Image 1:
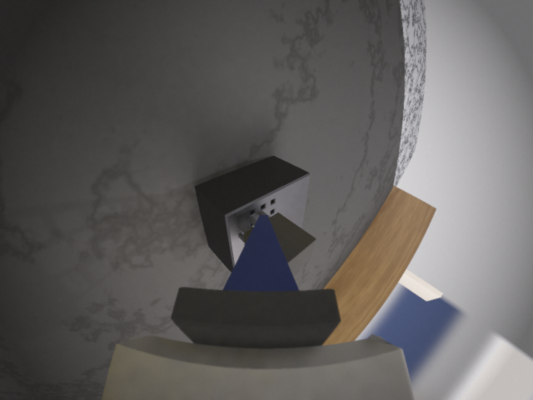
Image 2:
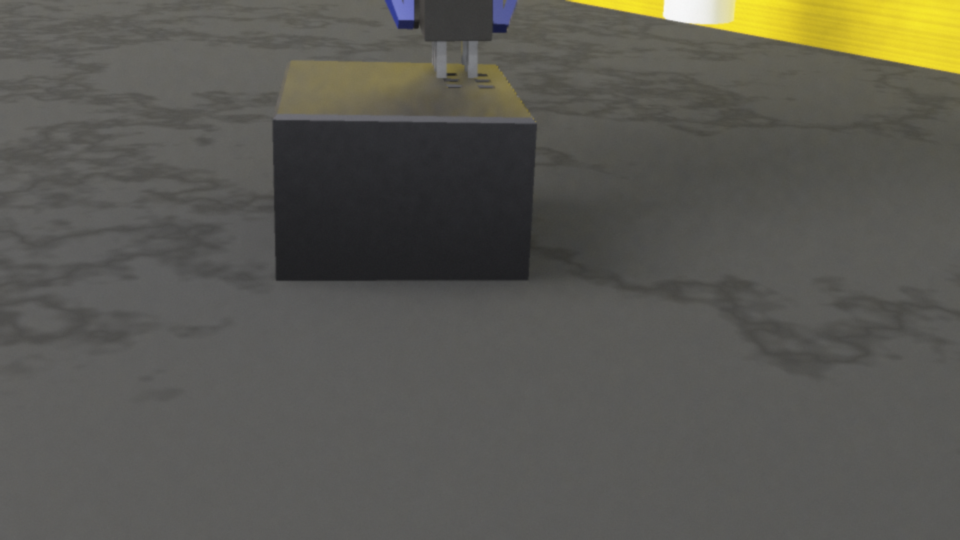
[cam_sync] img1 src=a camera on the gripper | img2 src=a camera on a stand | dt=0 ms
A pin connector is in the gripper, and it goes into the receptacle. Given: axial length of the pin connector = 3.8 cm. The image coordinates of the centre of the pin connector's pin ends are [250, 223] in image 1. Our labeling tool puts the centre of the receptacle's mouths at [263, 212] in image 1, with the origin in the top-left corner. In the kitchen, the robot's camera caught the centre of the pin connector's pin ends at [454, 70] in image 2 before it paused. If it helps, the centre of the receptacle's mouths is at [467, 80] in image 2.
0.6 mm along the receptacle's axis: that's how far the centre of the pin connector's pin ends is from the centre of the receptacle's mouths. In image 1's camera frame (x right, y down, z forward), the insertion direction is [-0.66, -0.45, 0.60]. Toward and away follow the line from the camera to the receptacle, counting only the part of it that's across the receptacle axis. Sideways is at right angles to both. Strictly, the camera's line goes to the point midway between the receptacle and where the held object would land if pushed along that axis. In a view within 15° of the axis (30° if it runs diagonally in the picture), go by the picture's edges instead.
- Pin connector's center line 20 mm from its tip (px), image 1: [273, 243]
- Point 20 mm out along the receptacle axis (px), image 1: [286, 229]
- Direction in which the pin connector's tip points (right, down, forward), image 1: [-0.68, -0.46, 0.56]
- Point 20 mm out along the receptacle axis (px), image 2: [470, 0]
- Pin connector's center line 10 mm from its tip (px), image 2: [454, 32]
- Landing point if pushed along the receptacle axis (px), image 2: [454, 72]
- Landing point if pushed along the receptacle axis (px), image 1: [249, 223]
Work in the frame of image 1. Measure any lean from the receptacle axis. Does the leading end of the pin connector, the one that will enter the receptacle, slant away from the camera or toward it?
toward
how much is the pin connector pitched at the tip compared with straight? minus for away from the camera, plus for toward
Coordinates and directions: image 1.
+2°
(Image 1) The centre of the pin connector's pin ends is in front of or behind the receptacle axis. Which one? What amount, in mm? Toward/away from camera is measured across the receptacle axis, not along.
4.3 mm in front
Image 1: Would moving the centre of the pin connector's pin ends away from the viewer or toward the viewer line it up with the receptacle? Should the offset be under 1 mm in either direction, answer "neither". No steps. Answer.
Away
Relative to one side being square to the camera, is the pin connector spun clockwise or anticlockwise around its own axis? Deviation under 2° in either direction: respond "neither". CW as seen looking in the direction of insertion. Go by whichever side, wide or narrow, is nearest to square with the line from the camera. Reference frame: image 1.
Clockwise
